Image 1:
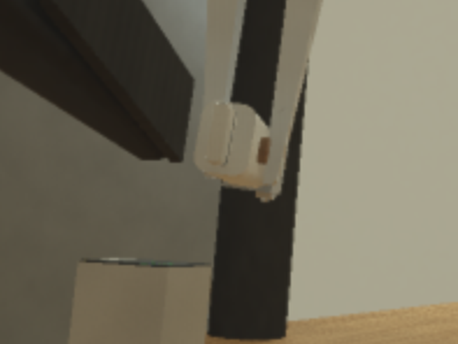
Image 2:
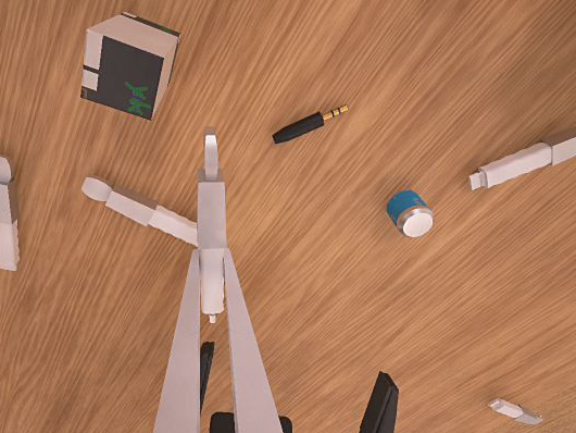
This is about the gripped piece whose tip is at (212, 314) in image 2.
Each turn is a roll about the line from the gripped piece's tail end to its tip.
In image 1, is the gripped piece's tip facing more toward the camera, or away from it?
Toward
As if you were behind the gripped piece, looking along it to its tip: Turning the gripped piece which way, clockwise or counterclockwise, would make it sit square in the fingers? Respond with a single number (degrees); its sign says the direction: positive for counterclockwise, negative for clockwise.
-2
